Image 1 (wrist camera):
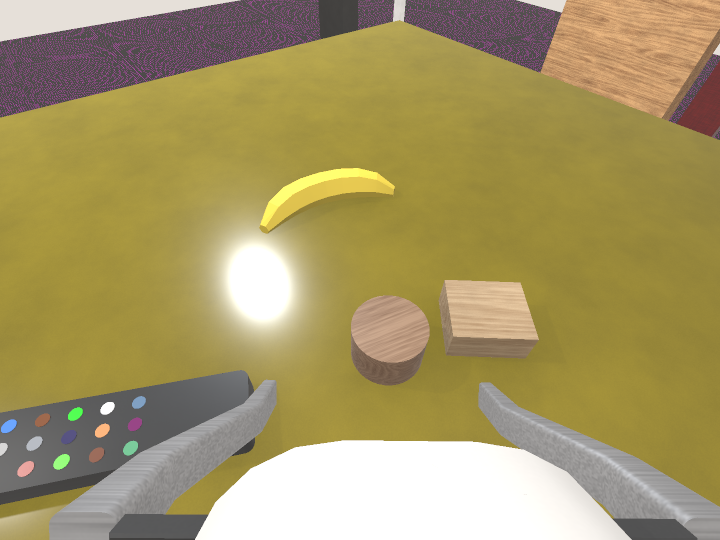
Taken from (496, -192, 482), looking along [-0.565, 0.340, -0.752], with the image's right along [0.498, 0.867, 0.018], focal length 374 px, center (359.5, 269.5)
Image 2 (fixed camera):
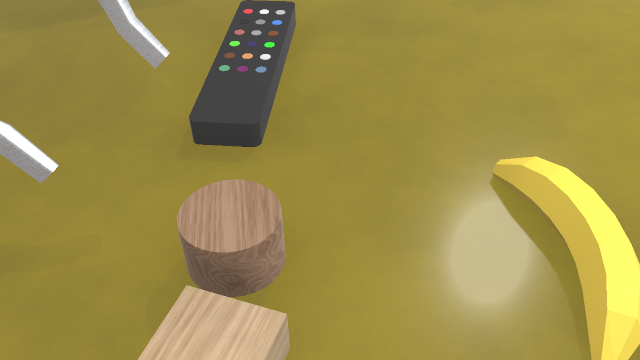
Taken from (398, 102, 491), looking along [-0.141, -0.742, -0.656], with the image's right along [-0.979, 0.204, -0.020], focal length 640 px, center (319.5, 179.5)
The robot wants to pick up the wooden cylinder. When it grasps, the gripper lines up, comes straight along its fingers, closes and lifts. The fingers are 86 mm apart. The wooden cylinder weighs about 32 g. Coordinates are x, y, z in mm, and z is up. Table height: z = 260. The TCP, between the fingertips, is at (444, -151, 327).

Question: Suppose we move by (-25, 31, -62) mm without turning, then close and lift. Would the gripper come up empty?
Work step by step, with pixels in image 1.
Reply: Open fingertips: (323, 376) and (463, 378)
Their height above the table: 5 mm
Way in: clear.
The fingers overlap it by 10 mm from their tips.
They meet a corner or a slope.
That's too steep for friction to hold.
Answer: Yes.

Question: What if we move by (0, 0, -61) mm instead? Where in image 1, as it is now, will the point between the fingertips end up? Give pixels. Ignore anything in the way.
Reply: (371, 439)

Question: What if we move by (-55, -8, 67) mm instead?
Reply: (290, 204)

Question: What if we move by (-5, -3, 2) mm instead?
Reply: (365, 386)

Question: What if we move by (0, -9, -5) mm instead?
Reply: (358, 409)

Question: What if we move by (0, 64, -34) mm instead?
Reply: (473, 363)

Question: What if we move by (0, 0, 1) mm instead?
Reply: (378, 392)

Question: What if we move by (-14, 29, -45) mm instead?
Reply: (404, 380)

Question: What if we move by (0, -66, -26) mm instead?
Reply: (239, 495)
